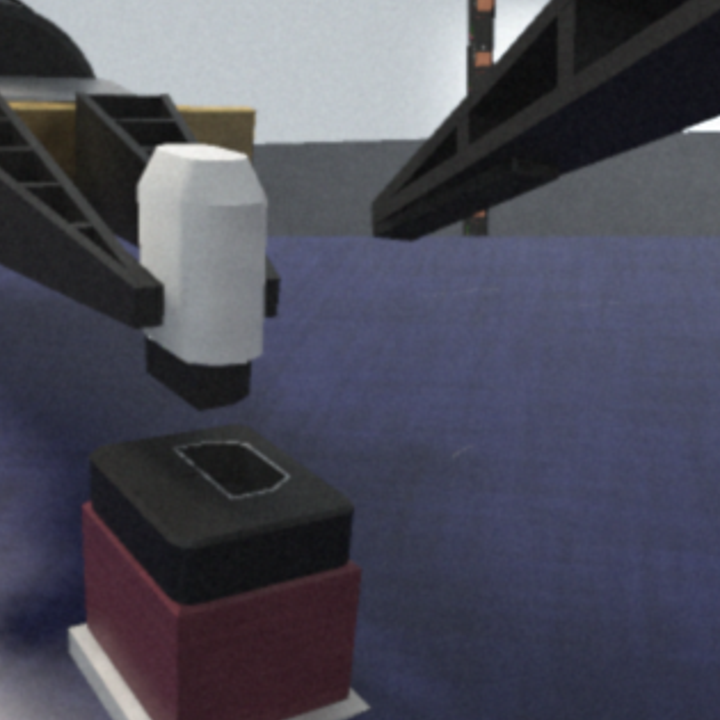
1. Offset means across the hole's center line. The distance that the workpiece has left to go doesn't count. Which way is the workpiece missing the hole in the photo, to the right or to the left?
It's missing it to the left.
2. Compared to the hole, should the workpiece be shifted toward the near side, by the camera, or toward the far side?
Toward the near side, 9 mm.
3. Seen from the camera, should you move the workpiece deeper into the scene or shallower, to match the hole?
Shallower
